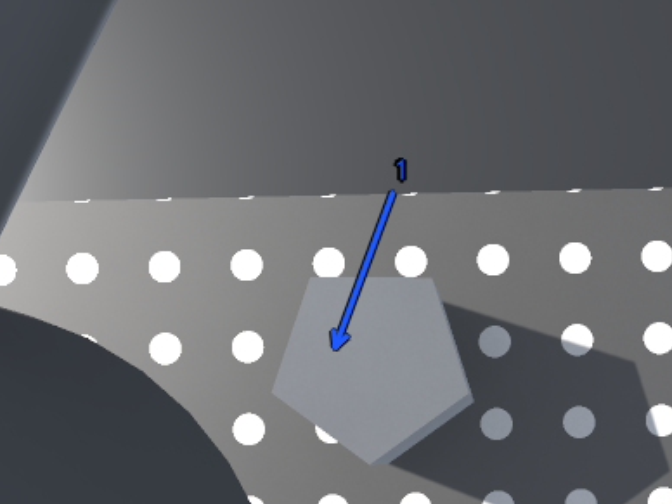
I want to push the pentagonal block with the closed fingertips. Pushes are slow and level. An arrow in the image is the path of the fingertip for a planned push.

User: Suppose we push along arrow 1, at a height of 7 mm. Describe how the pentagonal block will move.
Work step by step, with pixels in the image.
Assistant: The push goes from (392, 193) to (335, 346).
In the image, it goes mostly down.
The center of mass is at (380, 367). Projected to the push's height, it's at (385, 371).
The push's line passes left of the center of mass.
Pushing down, left of the center of mass, turns it counterclockwise.
Answer: It slides, and turns counterclockwise by about 30° (seen from above).
